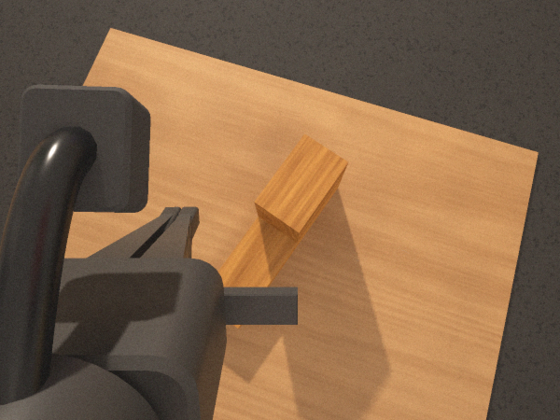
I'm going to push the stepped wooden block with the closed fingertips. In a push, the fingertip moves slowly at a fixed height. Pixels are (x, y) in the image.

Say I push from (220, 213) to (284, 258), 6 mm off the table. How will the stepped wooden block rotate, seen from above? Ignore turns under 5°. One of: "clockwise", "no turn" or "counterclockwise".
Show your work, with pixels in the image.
In the image, it goes mostly right.
The center of mass is at (286, 214). Projected to the push's height, it's at (286, 220).
The push's line passes below the center of mass.
Pushing right, below the center of mass, turns it counterclockwise.
Answer: counterclockwise
